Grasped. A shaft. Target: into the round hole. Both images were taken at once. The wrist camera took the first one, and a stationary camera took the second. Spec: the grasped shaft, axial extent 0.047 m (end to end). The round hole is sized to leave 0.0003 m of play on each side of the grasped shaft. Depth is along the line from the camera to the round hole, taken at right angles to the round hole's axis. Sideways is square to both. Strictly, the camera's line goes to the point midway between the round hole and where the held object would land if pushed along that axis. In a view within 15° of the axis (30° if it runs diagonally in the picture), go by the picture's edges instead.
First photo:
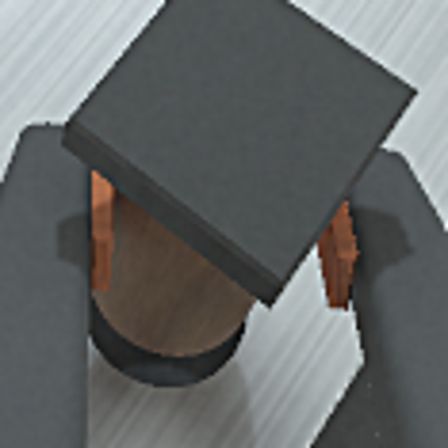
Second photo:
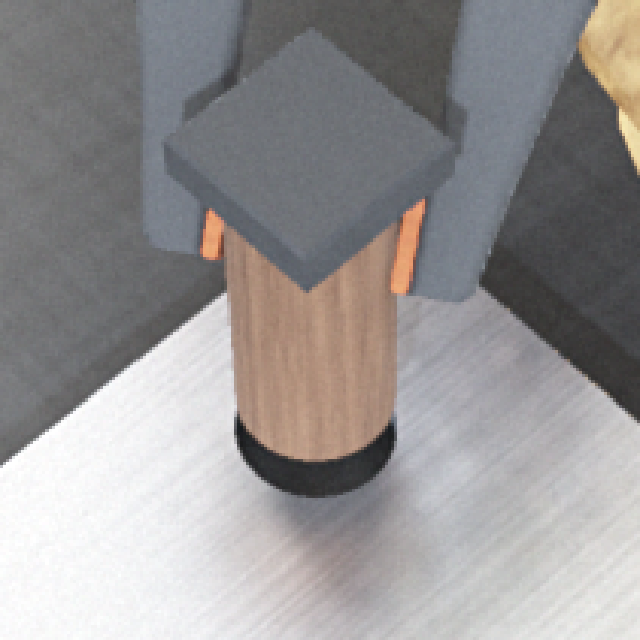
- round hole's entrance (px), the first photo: (163, 297)
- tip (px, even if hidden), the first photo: (169, 270)
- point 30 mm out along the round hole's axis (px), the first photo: (190, 210)
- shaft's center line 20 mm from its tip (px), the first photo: (196, 211)
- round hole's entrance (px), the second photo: (315, 426)
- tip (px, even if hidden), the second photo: (315, 399)
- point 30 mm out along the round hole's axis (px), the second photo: (323, 277)
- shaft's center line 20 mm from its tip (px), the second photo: (313, 296)
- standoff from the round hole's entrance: 7.3 mm
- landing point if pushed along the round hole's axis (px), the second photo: (314, 433)
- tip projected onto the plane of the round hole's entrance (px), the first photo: (164, 289)

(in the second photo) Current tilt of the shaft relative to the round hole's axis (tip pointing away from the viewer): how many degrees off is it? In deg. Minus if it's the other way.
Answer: -1

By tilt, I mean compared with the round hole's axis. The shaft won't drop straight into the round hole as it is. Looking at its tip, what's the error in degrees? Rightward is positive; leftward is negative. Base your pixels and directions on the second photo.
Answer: +2°

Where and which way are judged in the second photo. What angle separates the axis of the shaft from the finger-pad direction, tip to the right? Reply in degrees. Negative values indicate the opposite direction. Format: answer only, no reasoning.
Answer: 2
